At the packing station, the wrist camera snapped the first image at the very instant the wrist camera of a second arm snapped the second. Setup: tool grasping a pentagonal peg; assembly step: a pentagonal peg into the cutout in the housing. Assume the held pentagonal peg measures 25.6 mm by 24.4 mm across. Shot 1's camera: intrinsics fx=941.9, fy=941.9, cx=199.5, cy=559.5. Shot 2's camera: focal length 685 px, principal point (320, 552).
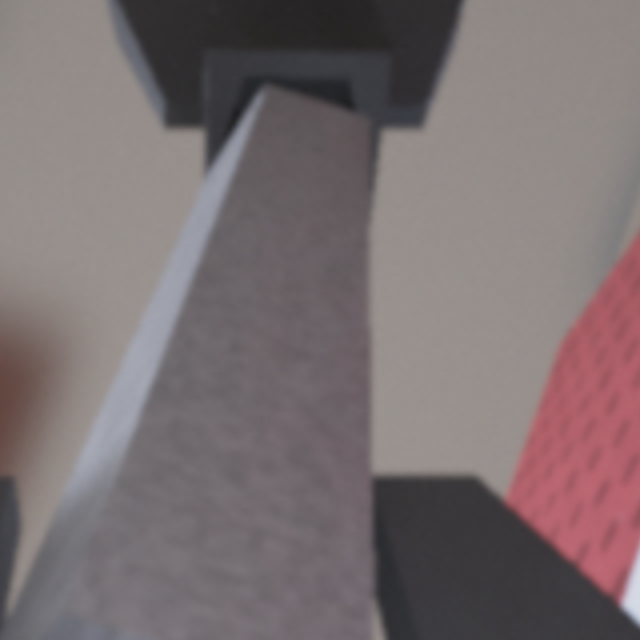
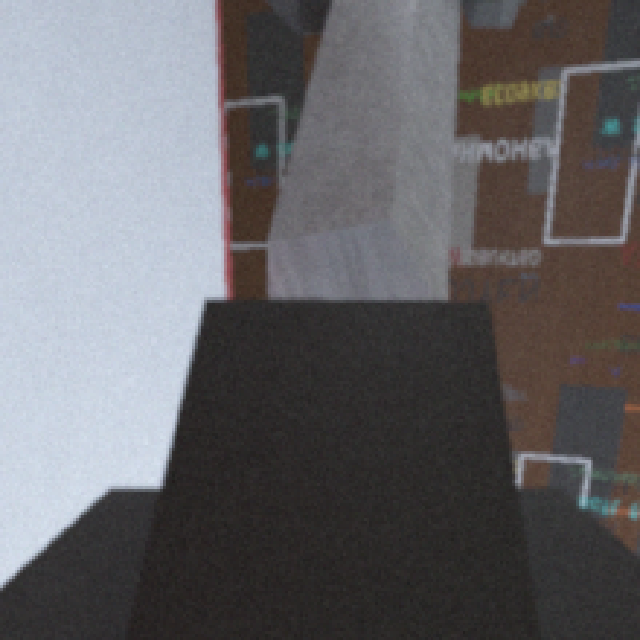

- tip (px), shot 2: (347, 304)
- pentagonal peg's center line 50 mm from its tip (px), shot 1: (267, 304)
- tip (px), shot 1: (294, 175)

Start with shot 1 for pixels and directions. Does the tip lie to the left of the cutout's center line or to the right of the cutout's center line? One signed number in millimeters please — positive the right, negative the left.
0.2
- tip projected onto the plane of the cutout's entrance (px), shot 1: (292, 138)
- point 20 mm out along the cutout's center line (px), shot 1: (293, 194)

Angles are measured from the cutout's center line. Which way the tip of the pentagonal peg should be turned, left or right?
It should be turned to the left.

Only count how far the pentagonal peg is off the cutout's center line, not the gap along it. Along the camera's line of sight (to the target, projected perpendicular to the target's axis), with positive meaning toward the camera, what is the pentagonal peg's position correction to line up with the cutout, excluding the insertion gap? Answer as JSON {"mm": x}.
{"mm": -2.2}

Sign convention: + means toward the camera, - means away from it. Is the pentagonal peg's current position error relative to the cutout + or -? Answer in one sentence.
The error is +.
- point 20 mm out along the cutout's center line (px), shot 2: (347, 307)
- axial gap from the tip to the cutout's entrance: 17.7 mm
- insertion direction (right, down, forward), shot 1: [0.06, -0.66, 0.75]
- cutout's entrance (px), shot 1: (291, 151)

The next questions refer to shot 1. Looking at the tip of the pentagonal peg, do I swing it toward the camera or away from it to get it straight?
Toward
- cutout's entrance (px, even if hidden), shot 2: (344, 407)
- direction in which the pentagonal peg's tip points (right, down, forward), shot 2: [-0.12, 0.85, -0.52]
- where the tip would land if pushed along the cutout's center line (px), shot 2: (344, 394)

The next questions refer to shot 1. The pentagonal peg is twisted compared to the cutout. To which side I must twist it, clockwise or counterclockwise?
Counterclockwise

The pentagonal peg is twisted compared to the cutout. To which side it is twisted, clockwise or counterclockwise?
Clockwise
